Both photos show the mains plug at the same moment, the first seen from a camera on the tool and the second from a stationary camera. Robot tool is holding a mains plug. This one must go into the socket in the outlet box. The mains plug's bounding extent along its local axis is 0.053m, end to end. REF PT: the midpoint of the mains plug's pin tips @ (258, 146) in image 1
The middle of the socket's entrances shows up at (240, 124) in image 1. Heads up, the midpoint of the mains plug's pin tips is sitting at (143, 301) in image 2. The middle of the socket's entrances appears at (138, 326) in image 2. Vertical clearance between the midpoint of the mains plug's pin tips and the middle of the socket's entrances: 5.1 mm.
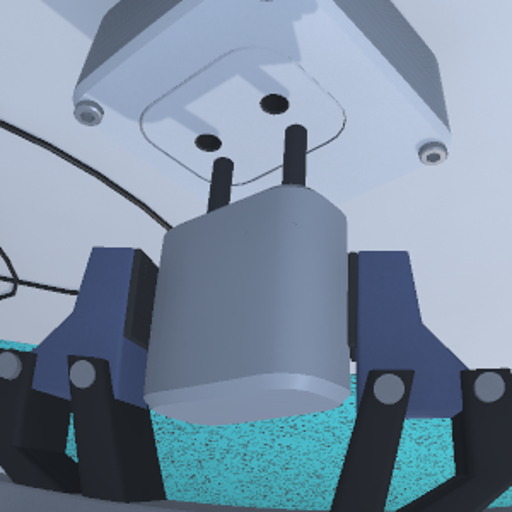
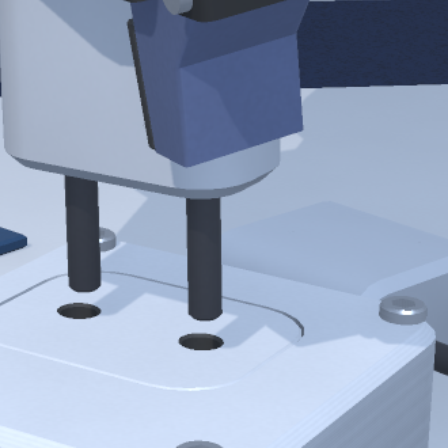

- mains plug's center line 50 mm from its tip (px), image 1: (242, 390)
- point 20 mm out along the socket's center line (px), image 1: (231, 203)
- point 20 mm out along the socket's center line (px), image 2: (142, 182)
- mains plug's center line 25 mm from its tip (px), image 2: (138, 117)
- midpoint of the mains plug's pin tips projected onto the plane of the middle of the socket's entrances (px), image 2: (143, 338)
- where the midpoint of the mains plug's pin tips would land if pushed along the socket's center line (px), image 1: (260, 127)
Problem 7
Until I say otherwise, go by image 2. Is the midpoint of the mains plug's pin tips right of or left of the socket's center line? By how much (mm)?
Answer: right, 0.6 mm
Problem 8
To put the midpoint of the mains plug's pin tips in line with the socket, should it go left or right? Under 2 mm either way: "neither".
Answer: neither
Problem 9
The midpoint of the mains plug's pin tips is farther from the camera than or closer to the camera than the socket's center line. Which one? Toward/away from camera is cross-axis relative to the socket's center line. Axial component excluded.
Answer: closer
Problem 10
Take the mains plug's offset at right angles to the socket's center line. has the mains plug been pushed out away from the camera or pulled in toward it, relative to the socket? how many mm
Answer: pulled in toward the camera, 4.2 mm
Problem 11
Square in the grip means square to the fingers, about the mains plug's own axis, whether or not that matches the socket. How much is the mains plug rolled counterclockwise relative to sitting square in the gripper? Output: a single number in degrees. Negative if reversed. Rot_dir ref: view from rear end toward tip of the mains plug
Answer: 30
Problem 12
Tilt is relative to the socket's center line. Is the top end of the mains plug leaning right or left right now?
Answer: Left
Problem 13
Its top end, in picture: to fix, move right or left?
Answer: right
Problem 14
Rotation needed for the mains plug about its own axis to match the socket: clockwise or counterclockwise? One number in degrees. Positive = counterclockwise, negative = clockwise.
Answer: 3
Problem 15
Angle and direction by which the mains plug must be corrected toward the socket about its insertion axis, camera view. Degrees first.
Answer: 3° counterclockwise
